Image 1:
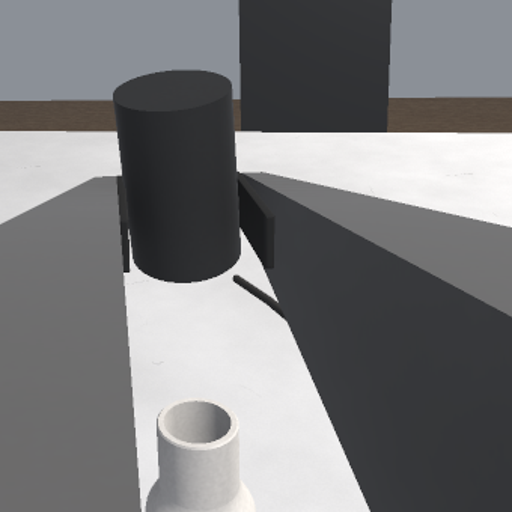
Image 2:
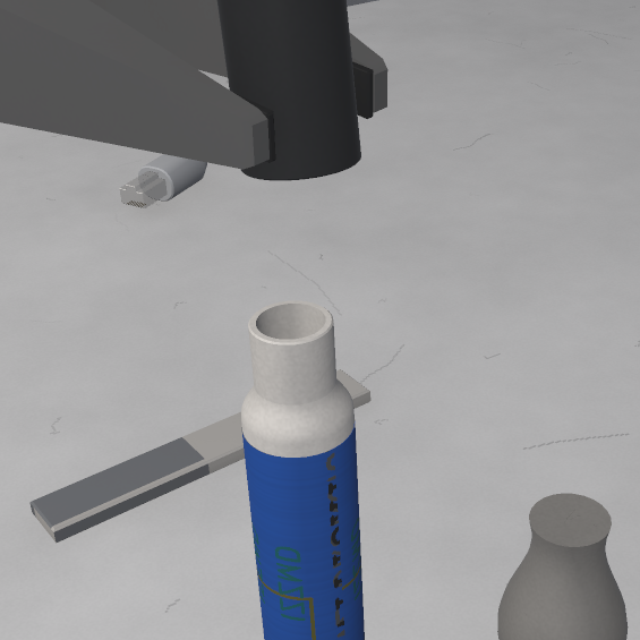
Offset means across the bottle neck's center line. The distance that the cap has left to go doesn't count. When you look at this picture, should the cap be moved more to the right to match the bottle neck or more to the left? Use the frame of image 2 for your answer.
left

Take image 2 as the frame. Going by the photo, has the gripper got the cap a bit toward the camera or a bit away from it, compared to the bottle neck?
A bit toward the camera, 3.6 mm.

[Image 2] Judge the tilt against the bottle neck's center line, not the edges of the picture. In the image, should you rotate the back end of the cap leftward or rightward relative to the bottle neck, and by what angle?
Rightward, 2.9°

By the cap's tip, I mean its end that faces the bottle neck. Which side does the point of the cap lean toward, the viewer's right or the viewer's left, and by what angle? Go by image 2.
The viewer's right, 2.9°

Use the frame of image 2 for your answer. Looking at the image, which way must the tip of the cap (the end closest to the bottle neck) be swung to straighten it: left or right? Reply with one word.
left

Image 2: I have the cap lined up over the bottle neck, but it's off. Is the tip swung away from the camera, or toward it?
Toward the camera.
